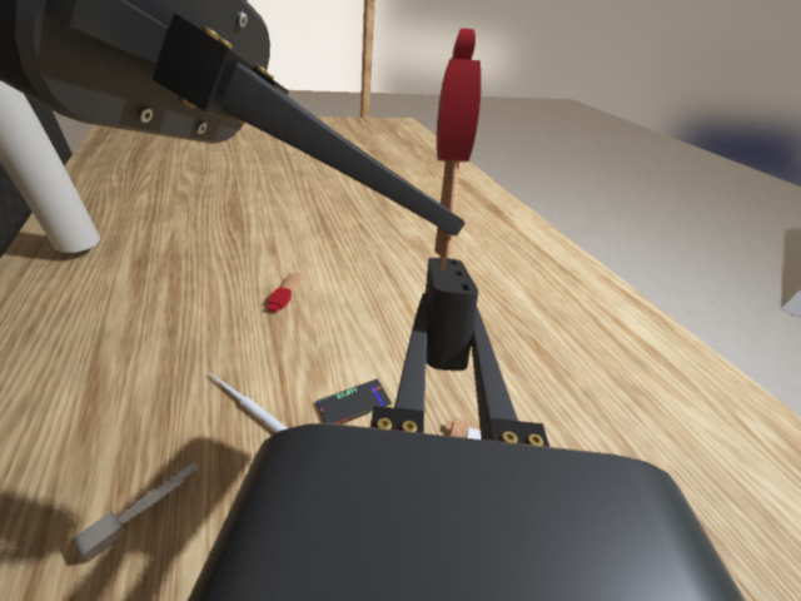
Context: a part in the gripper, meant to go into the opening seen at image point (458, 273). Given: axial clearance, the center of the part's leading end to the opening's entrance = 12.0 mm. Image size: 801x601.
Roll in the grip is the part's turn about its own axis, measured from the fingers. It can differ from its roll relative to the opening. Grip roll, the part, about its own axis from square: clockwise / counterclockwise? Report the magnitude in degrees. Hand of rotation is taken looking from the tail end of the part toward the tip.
Can't tell exactly from this view: somewhere between 23 deg clockwise and 5 deg counterclockwise. I'd look again from closer, or from another side.
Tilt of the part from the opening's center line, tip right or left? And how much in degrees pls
right, 1 deg
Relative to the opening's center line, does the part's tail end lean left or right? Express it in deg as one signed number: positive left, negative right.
+1
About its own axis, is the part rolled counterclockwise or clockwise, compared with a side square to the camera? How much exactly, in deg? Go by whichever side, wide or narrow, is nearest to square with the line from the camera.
Can't tell exactly from this view: somewhere between 10 deg clockwise and 18 deg counterclockwise. A closer look or another angle would help.
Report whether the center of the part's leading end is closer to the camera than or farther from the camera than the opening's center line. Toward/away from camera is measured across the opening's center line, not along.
closer
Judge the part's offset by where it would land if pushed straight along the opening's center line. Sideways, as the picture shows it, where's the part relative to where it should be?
Too far left
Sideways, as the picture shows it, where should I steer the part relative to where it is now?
Further right
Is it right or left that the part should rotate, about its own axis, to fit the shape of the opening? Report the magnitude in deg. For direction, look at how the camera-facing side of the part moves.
Hard to tell from this view: somewhere between 21 deg left and 7 deg right. A closer look or another angle would help.
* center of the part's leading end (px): x=441, y=267
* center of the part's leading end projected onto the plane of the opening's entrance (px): x=438, y=294
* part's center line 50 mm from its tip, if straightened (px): x=456, y=134
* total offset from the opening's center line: 42.0 mm
